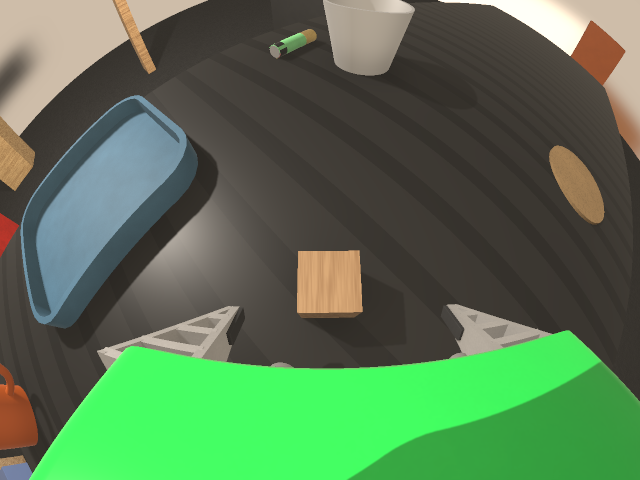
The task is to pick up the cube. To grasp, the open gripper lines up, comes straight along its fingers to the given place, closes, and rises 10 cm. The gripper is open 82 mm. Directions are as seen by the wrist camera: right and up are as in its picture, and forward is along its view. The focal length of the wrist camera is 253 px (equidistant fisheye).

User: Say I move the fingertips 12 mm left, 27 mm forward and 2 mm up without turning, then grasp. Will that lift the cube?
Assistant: Yes

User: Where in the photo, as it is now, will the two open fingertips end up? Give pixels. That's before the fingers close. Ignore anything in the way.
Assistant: (237, 292) and (397, 294)

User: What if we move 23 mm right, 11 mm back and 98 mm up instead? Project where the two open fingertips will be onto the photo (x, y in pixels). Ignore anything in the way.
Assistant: (302, 68) and (483, 90)

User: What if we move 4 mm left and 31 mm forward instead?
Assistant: (253, 296) and (409, 296)
